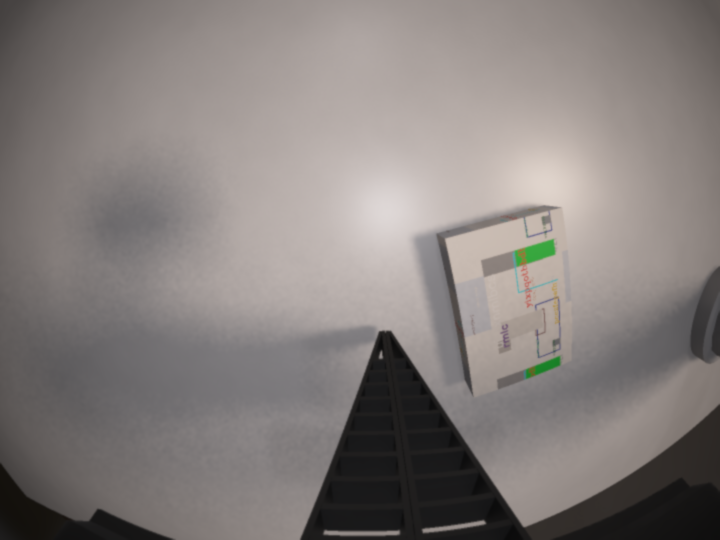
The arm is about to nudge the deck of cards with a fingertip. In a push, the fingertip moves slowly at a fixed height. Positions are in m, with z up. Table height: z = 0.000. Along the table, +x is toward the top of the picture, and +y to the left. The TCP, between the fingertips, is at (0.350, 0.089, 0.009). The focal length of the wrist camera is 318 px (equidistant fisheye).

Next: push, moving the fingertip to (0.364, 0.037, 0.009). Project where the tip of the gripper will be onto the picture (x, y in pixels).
(490, 311)

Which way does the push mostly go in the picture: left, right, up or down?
right

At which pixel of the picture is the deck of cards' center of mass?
(513, 303)

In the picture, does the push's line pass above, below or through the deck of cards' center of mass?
Through it

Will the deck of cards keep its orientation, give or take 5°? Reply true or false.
true

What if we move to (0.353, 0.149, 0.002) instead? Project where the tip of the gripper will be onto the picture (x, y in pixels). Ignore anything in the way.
(266, 325)

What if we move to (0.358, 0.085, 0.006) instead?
(392, 321)

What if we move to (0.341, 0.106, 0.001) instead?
(350, 347)

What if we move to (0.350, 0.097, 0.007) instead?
(367, 336)
